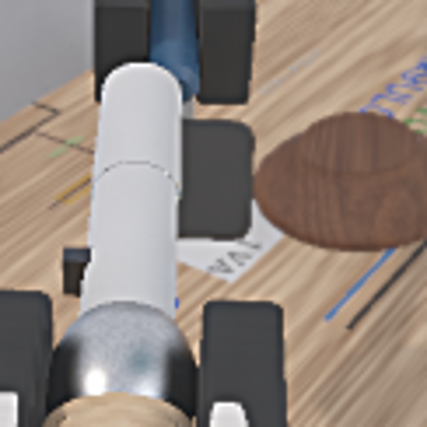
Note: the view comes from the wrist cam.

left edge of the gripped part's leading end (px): (102, 93)
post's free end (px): (174, 91)
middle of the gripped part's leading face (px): (141, 94)
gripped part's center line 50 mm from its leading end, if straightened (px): (142, 354)
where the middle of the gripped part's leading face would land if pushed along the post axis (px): (141, 87)
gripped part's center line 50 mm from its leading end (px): (125, 349)
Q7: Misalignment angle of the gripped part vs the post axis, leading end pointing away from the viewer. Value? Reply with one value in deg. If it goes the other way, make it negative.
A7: 1
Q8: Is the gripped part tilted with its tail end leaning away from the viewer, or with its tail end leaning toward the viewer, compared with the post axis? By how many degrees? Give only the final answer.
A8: toward, 1°
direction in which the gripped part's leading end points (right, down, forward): [-0.03, -0.62, 0.78]
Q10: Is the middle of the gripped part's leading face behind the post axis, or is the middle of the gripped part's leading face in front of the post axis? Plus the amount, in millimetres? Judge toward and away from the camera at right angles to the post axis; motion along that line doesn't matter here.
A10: in front, 1 mm
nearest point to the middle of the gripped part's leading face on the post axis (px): (175, 97)
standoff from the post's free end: 2 mm
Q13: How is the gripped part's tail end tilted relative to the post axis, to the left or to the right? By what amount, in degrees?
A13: left, 2°
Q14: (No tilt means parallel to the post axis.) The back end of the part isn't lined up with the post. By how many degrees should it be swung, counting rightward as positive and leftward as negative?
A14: +2°
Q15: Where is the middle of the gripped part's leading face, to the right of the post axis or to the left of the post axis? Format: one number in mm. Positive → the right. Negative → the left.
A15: -5
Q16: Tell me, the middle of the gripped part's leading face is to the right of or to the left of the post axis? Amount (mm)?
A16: left, 5 mm
